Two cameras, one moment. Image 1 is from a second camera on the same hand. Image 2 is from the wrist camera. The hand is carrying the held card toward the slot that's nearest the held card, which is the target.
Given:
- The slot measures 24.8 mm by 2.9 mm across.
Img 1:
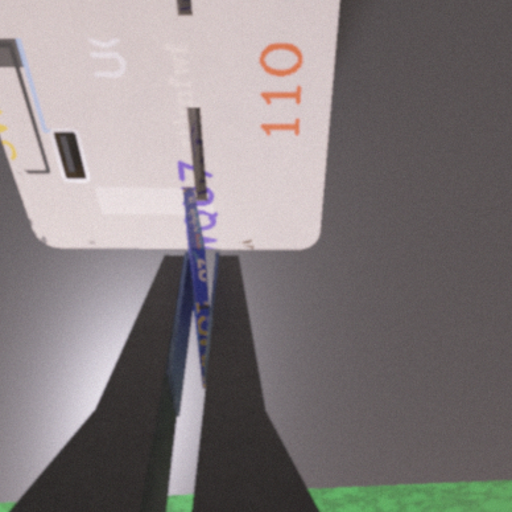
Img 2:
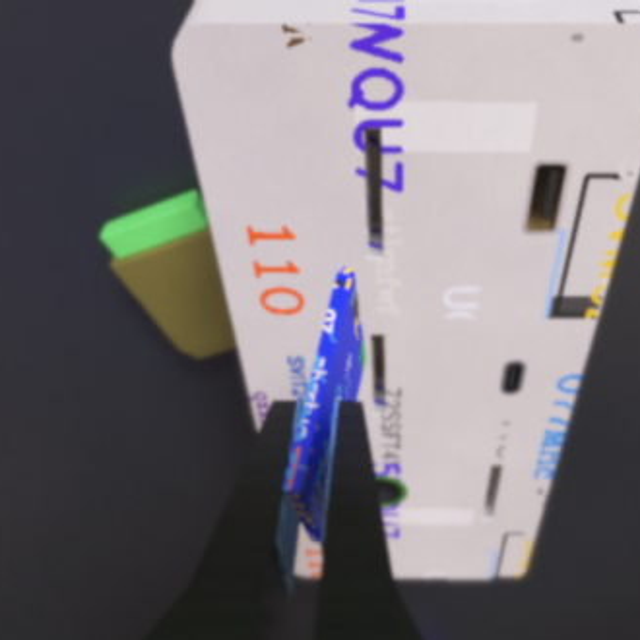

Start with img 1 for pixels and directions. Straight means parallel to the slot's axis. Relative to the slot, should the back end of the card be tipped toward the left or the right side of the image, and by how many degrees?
Toward the left side, 6 degrees

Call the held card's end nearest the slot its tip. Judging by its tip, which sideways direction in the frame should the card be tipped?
Right

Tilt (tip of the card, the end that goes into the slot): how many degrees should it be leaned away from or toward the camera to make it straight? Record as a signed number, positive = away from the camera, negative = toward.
-20°

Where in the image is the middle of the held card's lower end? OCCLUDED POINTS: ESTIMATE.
[192, 246]

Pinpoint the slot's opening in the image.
[198, 156]

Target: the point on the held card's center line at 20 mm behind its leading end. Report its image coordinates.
[199, 289]

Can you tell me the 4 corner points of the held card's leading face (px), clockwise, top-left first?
[182, 186], [193, 186], [202, 299], [192, 300]

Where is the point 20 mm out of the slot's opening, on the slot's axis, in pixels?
[189, 206]

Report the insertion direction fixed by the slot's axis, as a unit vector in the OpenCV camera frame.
[0.02, -0.71, 0.70]

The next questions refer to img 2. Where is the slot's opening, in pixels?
[374, 198]

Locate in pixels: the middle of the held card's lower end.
[354, 316]

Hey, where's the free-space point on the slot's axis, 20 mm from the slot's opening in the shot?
[370, 266]

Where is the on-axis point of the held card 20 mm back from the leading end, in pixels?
[324, 438]

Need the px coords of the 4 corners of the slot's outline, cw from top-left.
[363, 129], [381, 129], [383, 257], [368, 257]

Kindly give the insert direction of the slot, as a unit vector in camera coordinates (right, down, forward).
[0.02, -0.78, 0.62]

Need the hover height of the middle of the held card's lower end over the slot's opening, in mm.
32.7

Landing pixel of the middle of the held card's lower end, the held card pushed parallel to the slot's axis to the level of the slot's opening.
[362, 196]

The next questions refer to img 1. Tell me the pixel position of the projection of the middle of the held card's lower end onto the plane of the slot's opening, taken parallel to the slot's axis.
[206, 158]

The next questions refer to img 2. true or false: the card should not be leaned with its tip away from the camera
false

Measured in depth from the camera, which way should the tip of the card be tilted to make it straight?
Away from the camera
